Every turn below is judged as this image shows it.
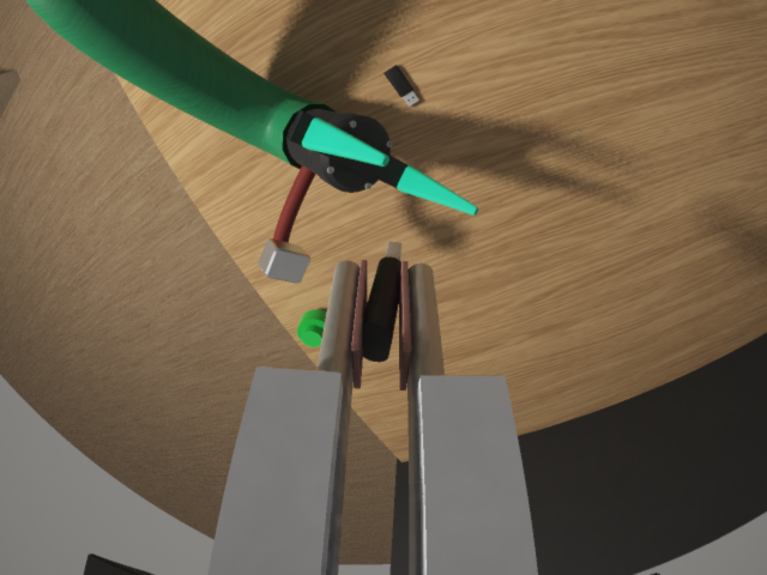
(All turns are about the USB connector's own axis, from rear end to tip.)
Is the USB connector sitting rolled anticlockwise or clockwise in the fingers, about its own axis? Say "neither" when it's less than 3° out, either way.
neither
